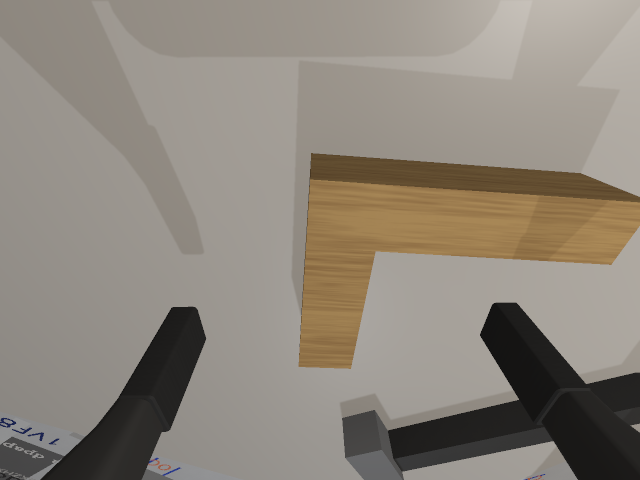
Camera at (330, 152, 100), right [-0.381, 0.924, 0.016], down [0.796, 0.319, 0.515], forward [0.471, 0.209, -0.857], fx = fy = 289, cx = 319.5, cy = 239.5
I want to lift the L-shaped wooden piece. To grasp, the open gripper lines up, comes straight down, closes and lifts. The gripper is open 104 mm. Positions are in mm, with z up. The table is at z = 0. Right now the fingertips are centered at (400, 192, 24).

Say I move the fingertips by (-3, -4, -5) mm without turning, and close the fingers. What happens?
It's held firmly, and lifts cleanly.
